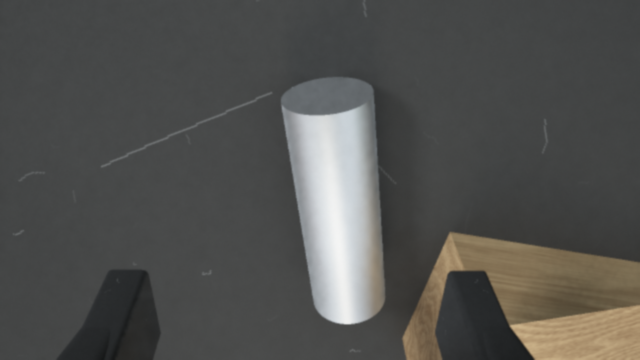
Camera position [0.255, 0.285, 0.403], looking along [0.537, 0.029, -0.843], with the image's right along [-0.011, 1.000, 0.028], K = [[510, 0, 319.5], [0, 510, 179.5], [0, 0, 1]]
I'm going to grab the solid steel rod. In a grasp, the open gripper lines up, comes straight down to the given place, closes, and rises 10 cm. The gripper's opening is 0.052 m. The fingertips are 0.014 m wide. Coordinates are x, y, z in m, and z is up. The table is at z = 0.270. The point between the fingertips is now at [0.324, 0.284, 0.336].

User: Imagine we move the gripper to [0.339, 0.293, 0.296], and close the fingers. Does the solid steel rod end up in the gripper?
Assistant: No
